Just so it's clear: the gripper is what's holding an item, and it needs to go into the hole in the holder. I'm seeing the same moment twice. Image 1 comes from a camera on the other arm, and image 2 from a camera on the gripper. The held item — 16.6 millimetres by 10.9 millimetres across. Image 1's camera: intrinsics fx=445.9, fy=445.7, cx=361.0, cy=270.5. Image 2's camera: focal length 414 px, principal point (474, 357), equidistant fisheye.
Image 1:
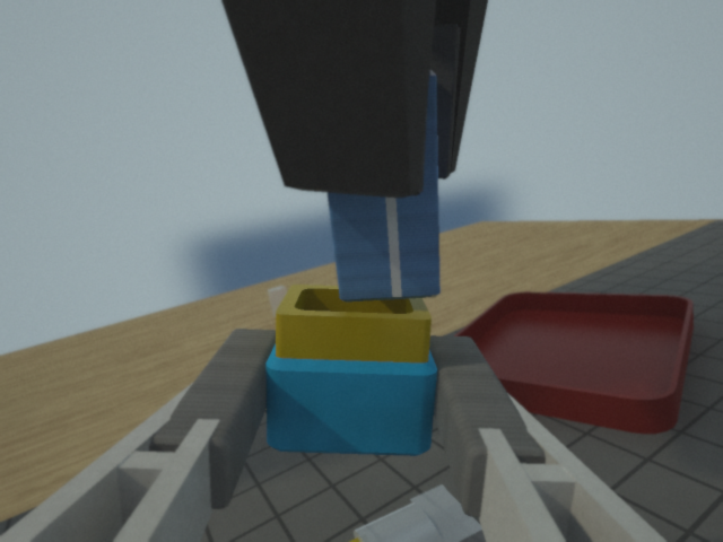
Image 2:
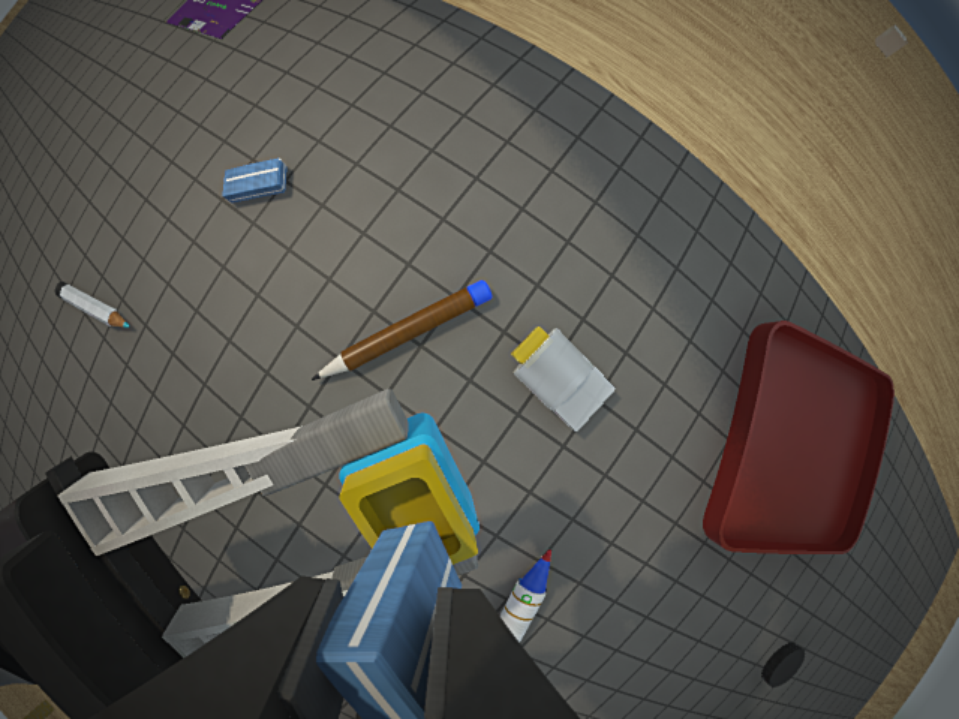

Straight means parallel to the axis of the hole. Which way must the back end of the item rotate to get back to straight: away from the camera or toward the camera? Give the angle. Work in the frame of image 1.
Away from the camera, 12°
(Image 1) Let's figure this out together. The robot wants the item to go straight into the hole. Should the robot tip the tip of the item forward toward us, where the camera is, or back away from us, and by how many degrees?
Forward toward us, 12 degrees.
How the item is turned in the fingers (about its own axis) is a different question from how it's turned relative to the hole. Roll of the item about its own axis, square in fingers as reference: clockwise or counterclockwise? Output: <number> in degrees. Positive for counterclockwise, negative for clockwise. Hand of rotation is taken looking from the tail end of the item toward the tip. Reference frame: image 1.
19
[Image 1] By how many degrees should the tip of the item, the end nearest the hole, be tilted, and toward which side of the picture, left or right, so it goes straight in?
7° to the left
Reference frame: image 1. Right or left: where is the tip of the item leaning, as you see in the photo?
right
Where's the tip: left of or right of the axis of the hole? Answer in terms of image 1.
Right
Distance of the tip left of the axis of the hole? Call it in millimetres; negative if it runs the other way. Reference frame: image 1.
-6.1
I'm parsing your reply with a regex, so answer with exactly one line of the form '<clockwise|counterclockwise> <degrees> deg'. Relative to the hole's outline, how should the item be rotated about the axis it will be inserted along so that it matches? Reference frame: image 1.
counterclockwise 4 deg
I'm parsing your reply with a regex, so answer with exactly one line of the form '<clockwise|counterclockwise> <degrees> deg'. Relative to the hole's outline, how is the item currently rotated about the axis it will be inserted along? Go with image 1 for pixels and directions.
clockwise 4 deg
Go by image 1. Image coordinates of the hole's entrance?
(354, 300)
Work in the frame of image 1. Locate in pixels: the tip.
(389, 287)
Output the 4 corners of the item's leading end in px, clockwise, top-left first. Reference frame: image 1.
(349, 278), (430, 274), (435, 297), (345, 302)
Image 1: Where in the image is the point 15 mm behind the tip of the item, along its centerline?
(383, 204)
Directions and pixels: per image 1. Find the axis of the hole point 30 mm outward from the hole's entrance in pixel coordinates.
(361, 122)
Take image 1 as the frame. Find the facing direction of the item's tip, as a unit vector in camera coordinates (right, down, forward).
[0.09, 0.91, 0.41]
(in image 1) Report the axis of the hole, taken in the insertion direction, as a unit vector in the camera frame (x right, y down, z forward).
[-0.04, 0.98, 0.21]
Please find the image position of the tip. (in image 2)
(423, 557)
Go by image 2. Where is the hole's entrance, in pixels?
(410, 527)
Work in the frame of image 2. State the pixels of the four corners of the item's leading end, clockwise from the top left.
(387, 531), (430, 522), (458, 581), (416, 588)
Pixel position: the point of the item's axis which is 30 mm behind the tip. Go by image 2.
(378, 672)
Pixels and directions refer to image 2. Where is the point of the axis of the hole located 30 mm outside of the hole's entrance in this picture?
(411, 644)
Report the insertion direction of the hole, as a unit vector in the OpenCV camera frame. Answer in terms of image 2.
[-0.13, -0.19, 0.97]
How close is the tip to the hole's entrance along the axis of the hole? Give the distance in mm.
2.6 mm
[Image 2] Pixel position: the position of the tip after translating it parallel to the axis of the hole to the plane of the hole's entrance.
(423, 549)
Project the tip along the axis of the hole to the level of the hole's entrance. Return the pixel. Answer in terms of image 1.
(389, 301)
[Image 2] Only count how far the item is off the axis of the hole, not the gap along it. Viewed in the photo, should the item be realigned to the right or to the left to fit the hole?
Left
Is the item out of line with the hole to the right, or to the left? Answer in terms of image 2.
right
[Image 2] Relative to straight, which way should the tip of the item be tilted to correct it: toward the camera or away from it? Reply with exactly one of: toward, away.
toward
